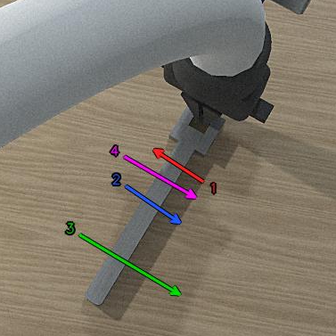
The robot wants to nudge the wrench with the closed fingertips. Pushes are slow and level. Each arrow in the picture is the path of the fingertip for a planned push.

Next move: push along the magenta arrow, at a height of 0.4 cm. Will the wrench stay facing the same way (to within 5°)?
No.

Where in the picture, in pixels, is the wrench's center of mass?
(156, 195)

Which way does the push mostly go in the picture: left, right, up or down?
right
